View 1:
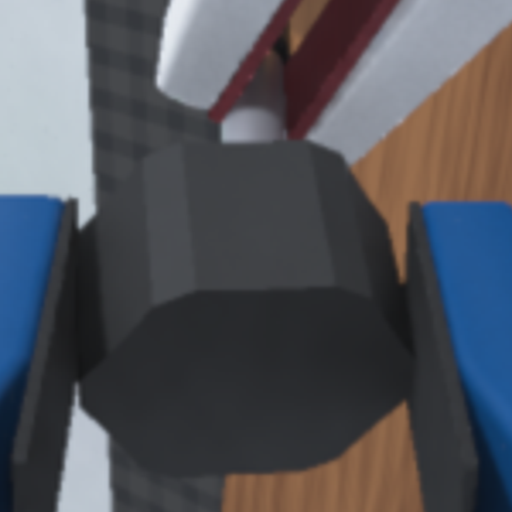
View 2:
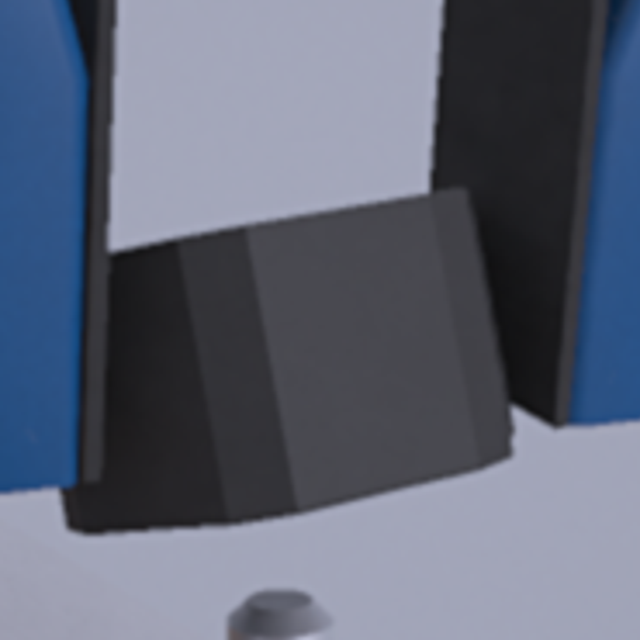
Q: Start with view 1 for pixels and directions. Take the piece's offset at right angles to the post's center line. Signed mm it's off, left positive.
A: 2.3 mm
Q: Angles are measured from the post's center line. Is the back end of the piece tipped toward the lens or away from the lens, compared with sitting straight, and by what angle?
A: Away from the lens, 11.3°
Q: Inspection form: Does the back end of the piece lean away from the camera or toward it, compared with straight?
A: The back end leans 11.3° away from the camera.
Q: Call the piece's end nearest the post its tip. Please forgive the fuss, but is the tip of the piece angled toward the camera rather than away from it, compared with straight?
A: Yes
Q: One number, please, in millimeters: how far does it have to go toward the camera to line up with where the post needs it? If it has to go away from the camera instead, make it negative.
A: +1.7 mm
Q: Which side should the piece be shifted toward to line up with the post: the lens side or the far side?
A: the lens side
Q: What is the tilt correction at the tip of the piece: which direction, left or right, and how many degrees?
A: Right, 6.0°
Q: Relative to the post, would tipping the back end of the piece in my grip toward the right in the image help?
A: No
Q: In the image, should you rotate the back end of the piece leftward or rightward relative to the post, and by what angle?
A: Leftward, 6.0°
